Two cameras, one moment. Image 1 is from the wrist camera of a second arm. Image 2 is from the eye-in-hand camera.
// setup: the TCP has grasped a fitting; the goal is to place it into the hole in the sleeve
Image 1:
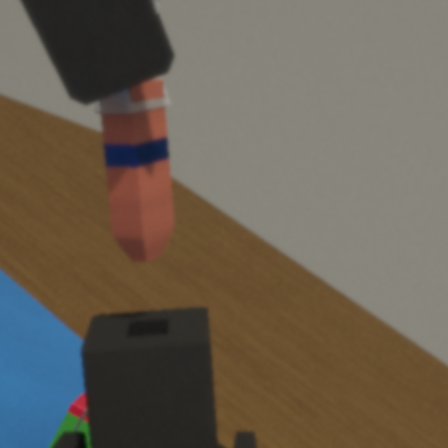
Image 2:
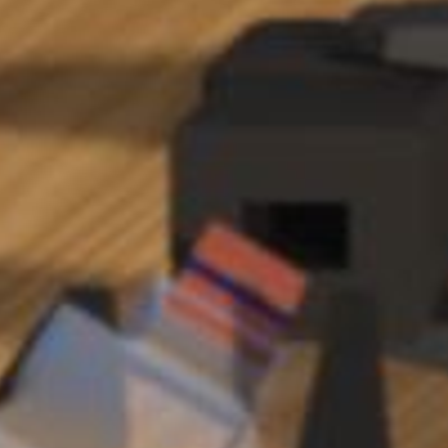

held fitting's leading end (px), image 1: [146, 258]
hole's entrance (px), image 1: [148, 327]
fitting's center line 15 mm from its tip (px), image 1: [135, 129]
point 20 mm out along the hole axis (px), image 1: [133, 156]
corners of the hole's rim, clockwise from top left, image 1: [129, 321], [168, 318], [167, 334], [126, 337]
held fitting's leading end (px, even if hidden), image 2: [249, 262]
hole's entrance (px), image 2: [296, 236]
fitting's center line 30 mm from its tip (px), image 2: [166, 427]
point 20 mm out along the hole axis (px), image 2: [240, 327]
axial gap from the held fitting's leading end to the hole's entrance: 7.8 mm
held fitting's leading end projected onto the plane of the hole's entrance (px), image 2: [270, 230]
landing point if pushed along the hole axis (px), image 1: [151, 323]
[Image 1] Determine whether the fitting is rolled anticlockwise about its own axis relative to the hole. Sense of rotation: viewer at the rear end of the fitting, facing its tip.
no
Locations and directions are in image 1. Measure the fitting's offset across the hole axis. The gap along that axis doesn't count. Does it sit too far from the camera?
Yes.
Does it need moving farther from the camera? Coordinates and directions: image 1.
No.
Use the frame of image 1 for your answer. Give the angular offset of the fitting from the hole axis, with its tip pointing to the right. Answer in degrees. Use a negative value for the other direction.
0
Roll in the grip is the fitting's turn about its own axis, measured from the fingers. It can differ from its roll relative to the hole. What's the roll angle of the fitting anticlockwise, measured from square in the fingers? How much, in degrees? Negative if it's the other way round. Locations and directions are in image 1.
-32
